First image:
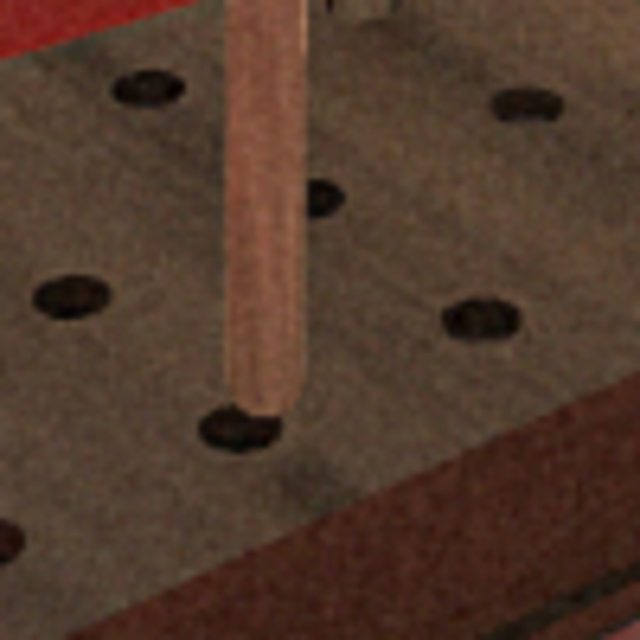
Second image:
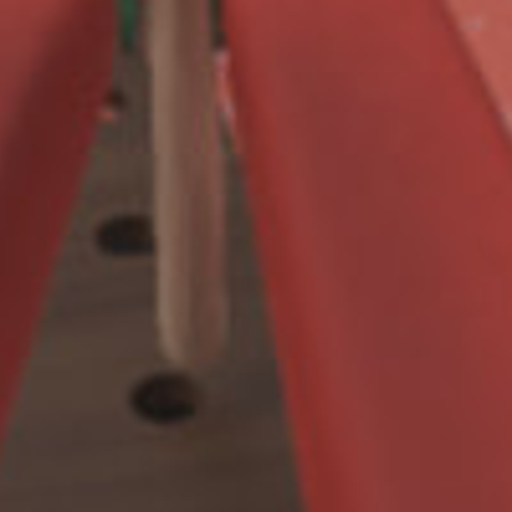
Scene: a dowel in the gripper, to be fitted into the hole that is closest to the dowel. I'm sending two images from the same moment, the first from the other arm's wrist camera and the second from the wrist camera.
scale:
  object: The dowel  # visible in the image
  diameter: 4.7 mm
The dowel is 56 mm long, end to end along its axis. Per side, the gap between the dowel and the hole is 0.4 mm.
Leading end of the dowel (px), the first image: [265, 410]
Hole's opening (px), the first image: [240, 428]
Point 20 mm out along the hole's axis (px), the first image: [225, 162]
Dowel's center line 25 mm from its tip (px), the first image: [266, 69]
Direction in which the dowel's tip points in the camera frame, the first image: [0.01, 0.86, 0.51]
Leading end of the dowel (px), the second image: [193, 363]
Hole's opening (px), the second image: [166, 397]
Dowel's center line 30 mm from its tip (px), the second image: [184, 5]
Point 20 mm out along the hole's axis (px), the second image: [153, 172]
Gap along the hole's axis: 2 mm
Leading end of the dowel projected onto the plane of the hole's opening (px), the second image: [194, 389]
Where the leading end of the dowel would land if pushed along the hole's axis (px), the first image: [266, 440]
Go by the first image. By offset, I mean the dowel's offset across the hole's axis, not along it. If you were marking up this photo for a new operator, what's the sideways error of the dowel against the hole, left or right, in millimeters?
Right, 2 mm
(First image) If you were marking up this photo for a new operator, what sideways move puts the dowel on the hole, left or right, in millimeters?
Left, 2 mm
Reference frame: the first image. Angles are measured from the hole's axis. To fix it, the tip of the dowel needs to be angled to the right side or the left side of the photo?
It needs to be angled to the right side.
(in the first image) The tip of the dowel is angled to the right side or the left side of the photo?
It is angled to the left side.
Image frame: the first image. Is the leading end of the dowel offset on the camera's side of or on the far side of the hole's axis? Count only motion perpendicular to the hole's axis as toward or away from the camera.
Camera's side
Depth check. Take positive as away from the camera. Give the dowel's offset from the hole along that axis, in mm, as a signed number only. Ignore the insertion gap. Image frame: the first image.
-2
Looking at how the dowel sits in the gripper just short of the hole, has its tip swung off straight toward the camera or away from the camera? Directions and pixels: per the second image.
Its tip has swung 2.3° toward the camera.
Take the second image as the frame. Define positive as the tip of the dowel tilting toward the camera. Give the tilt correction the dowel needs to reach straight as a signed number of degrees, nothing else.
-2.3
